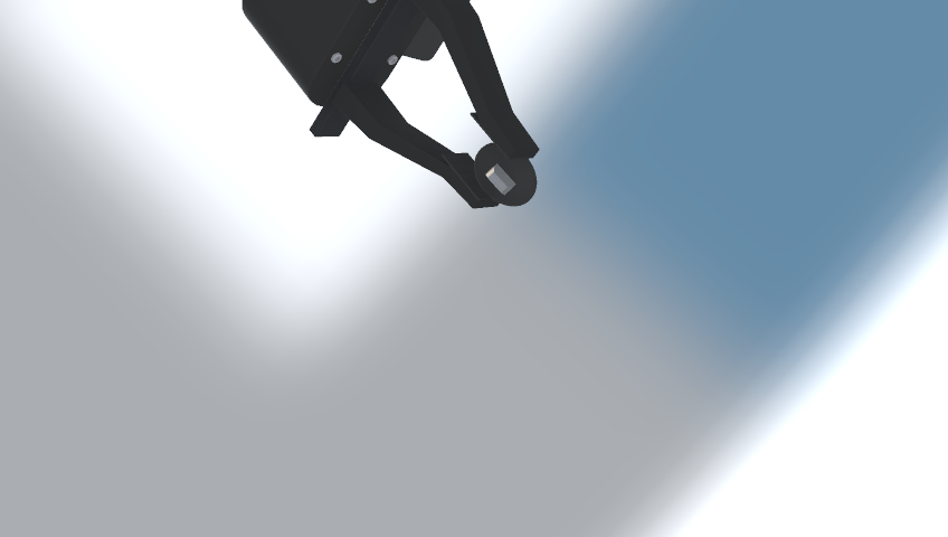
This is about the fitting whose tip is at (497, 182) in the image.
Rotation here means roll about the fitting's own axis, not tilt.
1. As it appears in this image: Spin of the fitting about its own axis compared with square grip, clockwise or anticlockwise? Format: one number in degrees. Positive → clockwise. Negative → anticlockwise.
11
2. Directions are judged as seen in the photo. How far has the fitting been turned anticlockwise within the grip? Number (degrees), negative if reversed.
-11
